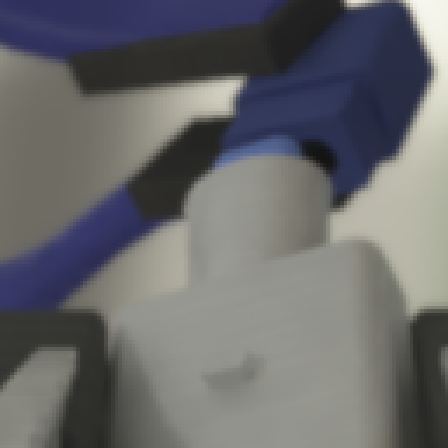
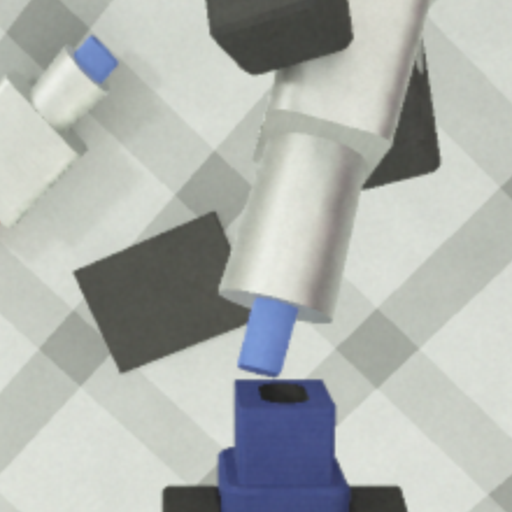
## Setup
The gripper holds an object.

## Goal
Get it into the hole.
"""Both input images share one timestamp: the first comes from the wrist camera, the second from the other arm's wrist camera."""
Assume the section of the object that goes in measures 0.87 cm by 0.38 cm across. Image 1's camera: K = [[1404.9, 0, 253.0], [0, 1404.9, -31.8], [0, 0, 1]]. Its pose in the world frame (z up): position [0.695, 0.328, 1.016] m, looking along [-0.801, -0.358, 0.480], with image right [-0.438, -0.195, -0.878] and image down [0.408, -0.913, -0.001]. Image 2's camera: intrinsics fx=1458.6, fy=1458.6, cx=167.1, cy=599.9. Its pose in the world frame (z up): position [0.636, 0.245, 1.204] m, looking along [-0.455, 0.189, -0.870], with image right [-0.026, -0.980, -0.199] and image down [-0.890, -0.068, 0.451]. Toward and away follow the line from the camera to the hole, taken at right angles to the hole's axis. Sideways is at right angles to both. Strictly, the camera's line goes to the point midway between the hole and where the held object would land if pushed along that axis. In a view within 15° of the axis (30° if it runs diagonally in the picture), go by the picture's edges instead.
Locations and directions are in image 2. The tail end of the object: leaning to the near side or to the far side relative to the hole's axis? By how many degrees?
far side, 15°
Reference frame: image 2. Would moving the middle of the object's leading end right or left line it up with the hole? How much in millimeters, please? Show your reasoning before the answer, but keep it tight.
Leading end at (257, 371), hole at (283, 392)
Gap along the axis ≈ 2.4 mm
Pushed straight in, it lands at (257, 397)
Its miss has a component of 25.7 px left
Scale that way ≈ 11.08 px/mm
Offset = 25.7 / 11.08 = 2.3 mm
=> right, 2.3 mm
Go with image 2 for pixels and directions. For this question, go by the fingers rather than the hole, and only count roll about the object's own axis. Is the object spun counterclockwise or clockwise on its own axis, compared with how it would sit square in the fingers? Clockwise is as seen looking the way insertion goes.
counterclockwise
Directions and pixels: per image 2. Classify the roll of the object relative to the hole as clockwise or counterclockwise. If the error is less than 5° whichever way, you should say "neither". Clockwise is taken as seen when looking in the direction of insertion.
neither
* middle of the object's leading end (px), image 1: (257, 158)
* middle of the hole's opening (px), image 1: (294, 163)
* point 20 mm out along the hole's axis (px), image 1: (224, 286)
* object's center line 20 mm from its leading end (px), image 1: (258, 317)
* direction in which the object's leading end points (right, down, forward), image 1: [0.00, -0.55, 0.83]
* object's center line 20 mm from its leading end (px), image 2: (317, 149)
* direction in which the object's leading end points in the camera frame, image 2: [-0.26, 0.96, 0.10]
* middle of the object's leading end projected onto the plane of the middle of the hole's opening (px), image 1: (265, 145)
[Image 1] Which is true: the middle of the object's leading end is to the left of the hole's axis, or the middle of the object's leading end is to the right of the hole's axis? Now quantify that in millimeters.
left, 3.3 mm
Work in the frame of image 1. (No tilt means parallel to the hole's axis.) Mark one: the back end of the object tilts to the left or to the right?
right
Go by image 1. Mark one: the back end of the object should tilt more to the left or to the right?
left
